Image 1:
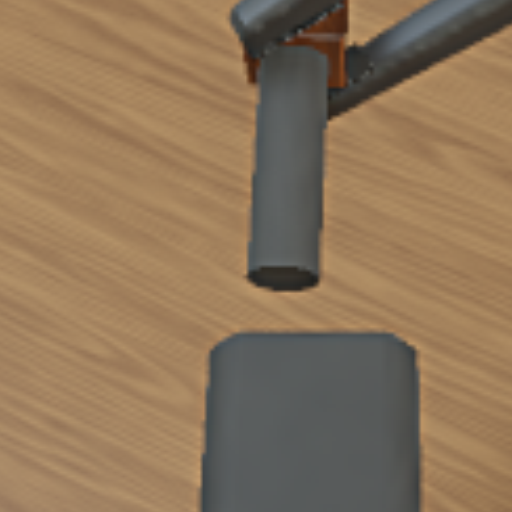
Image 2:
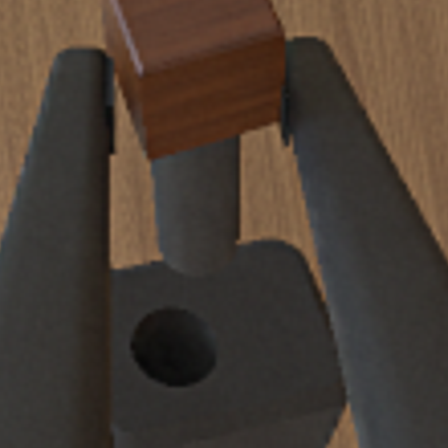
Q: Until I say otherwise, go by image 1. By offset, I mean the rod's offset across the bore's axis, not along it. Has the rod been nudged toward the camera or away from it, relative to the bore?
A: Away from it
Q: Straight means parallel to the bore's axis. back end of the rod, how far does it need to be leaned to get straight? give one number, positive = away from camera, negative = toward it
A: +11°
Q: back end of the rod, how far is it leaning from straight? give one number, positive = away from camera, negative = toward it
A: -11°
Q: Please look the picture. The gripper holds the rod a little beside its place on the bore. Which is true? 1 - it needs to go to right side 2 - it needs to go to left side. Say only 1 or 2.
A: 1
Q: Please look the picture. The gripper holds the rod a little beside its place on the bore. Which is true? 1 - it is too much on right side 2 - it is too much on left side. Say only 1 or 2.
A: 2
